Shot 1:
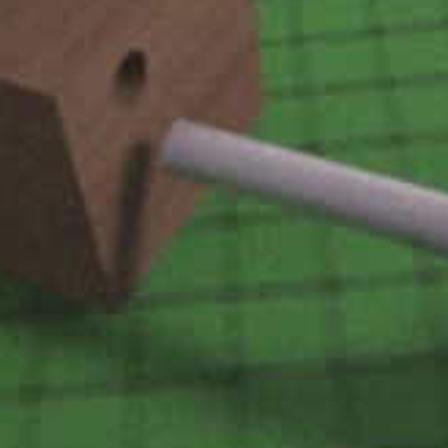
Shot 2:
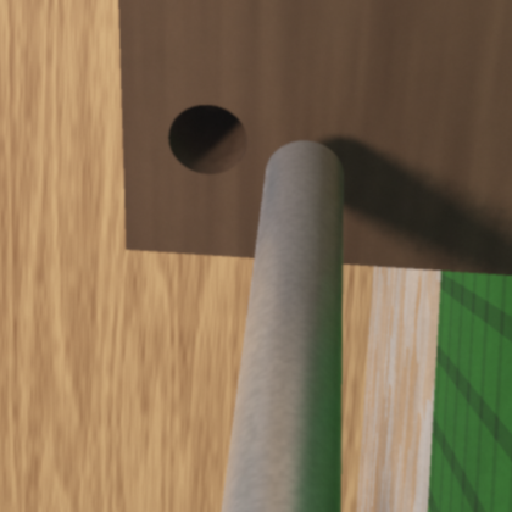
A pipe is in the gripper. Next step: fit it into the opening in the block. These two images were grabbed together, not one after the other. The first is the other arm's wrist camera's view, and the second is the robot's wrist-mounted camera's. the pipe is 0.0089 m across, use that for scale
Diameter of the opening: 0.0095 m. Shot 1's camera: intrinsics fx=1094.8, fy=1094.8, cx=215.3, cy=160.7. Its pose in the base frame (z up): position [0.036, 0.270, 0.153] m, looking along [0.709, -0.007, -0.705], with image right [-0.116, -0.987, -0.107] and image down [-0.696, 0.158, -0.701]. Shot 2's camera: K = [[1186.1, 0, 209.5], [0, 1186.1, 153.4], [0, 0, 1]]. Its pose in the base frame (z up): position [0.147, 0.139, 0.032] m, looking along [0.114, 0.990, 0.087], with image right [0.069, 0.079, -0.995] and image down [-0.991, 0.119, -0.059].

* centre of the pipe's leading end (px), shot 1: (174, 147)
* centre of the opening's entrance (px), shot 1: (130, 79)
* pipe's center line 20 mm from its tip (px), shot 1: (289, 180)
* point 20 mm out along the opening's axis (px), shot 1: (245, 113)
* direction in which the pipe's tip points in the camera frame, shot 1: [-0.88, -0.26, 0.39]
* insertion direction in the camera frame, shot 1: [-0.87, -0.28, 0.41]
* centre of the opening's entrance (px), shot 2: (207, 140)
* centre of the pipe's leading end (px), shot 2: (304, 175)
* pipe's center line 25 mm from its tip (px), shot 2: (296, 299)
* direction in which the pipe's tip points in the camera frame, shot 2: [0.10, -0.46, 0.88]
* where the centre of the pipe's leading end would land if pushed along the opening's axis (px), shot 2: (306, 148)
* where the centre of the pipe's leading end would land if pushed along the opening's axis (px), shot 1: (141, 136)
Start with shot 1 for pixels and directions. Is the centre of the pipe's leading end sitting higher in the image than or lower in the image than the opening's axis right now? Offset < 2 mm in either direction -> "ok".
lower
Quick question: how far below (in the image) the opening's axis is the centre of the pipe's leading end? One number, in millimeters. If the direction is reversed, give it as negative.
+8.0
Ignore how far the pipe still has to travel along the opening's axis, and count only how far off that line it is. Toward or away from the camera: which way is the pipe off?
Away from the camera
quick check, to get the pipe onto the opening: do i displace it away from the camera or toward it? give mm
toward the camera, 8.6 mm
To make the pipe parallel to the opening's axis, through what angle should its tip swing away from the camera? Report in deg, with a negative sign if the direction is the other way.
+1
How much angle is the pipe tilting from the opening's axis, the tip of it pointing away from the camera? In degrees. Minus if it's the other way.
-1
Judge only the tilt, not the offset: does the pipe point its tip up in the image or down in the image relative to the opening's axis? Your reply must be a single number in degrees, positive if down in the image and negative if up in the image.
+1
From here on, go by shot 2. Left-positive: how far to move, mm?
11.8 mm
